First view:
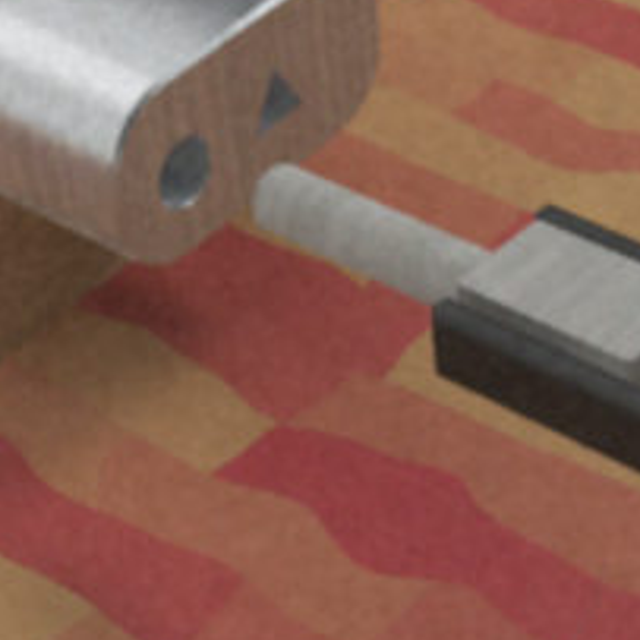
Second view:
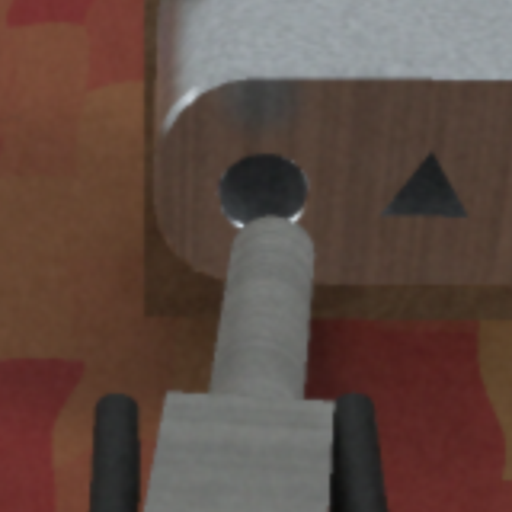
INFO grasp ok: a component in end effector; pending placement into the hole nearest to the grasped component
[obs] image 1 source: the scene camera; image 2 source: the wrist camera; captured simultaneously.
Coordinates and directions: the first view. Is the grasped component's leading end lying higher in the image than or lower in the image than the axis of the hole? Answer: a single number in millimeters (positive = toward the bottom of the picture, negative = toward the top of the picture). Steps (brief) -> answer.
Tip at x=272, y=194, hole at x=186, y=171
Gap along the axis ≈ 16.4 mm
Pushed straight in, it lands at x=186, y=154
Its miss has a component of 15.7 px toward the top of the picture
Scale that way ≈ 6.86 px/mm
Offset = 15.7 / 6.86 = 2.3 mm
=> -2.3
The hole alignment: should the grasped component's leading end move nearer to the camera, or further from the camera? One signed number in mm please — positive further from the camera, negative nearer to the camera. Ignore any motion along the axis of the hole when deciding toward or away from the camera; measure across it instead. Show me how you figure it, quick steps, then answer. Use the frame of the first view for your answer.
The first view: tip at x=272, y=194, hole at x=186, y=171
The second view: tip at x=273, y=249, hole at x=263, y=193
Let g be the gap along the axis, d the offset away from the first view's camera, and s the offset downward in the first view
s ≈ -2.3 mm
In the first view it looks 12.3 mm out along the axis: 0.81 g + 0.58 d = 12.3
In the second view it looks 0.7 mm across the axis (right is positive): 0.6 d - 0.8 s = 0.7
Solving: g = 16.5 mm, d = -1.9 mm
=> +1.9
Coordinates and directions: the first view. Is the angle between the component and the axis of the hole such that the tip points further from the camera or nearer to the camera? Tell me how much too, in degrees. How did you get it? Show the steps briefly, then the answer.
Tip at x=272, y=194
50 mm back along its center line: x=536, y=313
If it were straight, that would be at x=562, y=327
The difference has a component of 24.9 px nearer to the camera
At about 3.28 px/mm, that's 24.9 / 3.28 = 7.6 mm
Its tail end leans asin(7.6 / 50) = 9° that way, so its tip points further from the camera
=> 9° further
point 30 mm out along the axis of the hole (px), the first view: x=346, y=246
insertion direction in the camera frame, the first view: [-0.82, -0.39, 0.42]
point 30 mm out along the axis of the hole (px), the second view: x=272, y=339
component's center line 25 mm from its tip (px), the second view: x=260, y=360
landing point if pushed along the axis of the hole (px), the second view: x=268, y=174
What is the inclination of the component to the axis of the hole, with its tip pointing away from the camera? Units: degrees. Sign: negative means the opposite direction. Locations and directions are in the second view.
+7
